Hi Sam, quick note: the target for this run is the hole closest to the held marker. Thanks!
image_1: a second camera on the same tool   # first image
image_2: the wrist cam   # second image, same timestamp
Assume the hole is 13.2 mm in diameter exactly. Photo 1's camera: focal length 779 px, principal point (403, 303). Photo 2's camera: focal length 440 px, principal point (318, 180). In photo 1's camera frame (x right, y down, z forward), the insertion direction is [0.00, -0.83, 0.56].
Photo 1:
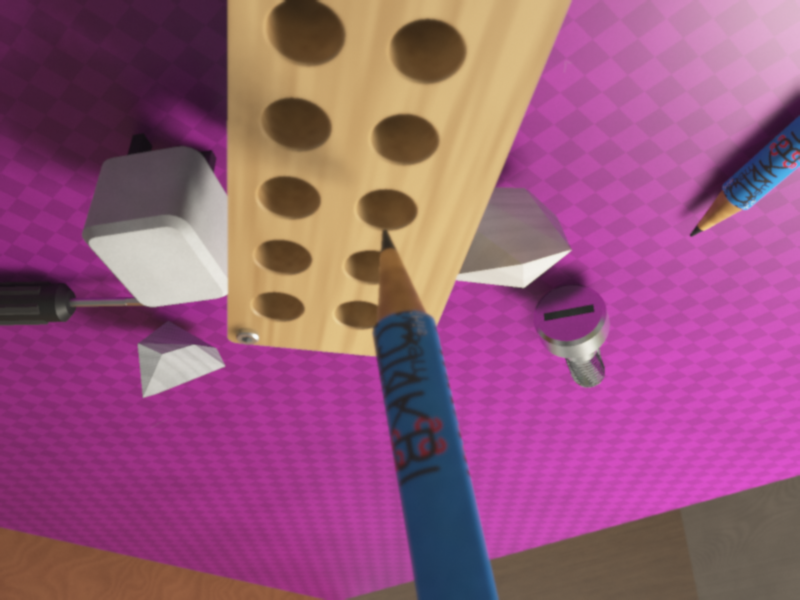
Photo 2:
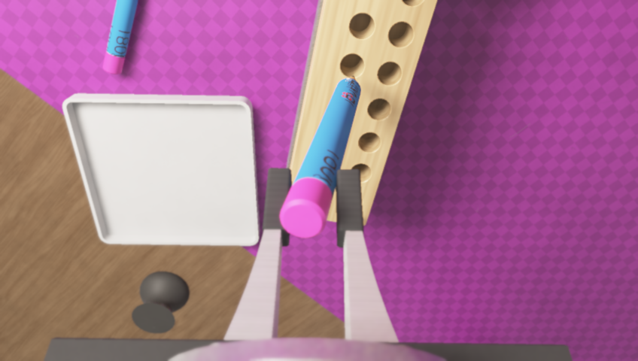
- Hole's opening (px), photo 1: (386, 210)
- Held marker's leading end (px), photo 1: (384, 231)
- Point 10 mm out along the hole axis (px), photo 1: (385, 246)
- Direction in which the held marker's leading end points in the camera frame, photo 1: [-0.17, -0.82, 0.55]
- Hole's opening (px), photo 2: (352, 66)
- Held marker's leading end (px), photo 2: (353, 76)
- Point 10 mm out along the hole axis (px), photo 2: (353, 71)
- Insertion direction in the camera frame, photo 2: [0.00, -0.49, 0.87]
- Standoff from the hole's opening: 8.7 mm
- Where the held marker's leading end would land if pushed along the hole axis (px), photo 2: (352, 72)
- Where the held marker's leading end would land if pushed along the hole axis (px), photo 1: (385, 200)

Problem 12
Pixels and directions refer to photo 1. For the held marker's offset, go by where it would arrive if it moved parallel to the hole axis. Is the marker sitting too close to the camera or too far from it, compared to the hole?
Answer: Too close

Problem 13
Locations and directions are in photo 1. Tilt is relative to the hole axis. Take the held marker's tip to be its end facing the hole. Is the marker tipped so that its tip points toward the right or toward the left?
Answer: Its tip points toward the left.

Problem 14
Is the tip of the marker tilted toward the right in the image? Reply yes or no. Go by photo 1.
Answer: no

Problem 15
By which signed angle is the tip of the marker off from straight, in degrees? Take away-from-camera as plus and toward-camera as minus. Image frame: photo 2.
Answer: +3°

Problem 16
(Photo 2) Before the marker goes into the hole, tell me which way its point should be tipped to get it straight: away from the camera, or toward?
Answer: Toward
